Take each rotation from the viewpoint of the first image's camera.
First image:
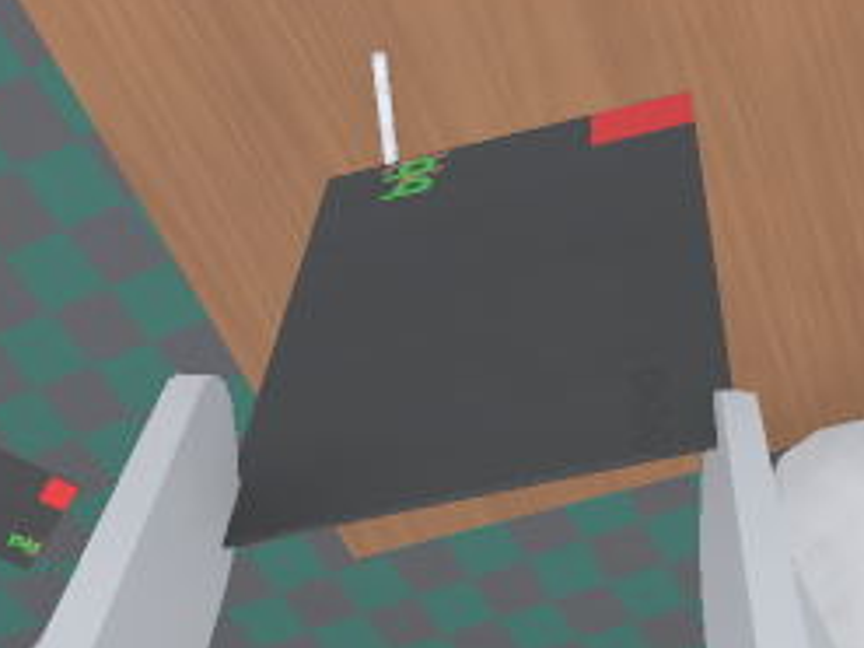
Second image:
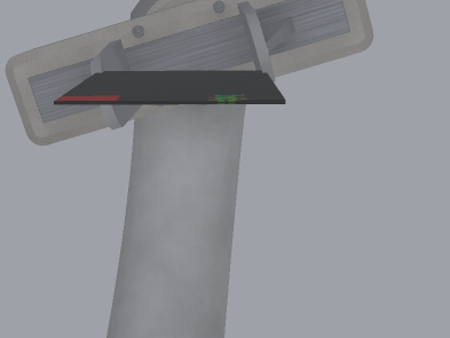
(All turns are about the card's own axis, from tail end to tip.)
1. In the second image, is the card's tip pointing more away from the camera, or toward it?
toward

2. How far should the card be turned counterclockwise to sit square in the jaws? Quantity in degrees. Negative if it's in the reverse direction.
-16

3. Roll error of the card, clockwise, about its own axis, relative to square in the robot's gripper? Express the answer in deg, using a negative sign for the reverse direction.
-16
